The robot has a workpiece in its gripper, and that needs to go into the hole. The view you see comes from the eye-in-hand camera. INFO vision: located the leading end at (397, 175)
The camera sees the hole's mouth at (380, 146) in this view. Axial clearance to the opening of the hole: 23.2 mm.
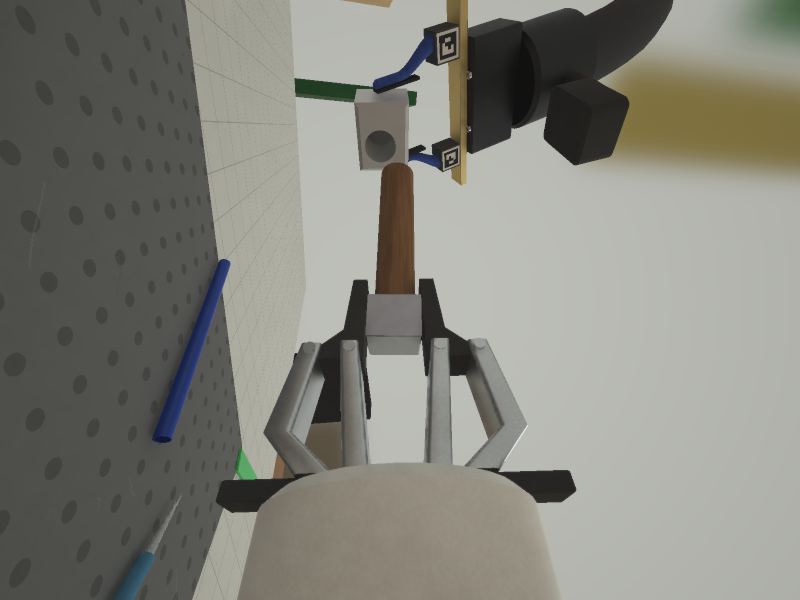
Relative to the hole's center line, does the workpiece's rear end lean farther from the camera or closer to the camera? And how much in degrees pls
16 degrees farther
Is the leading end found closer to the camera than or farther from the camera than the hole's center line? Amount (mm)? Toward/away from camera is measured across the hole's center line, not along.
8.2 mm farther
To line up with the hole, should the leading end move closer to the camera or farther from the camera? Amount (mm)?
8.2 mm closer
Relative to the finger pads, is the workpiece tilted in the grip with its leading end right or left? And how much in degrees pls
2 degrees right
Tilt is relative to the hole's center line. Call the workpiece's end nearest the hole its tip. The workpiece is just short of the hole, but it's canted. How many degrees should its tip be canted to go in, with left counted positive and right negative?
+3°
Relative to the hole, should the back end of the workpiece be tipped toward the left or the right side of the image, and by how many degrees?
Toward the right side, 3 degrees
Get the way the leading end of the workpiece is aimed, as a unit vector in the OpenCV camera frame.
[0.01, -0.88, 0.48]
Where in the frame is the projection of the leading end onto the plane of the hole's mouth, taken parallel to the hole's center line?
(396, 159)
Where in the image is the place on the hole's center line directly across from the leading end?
(380, 162)
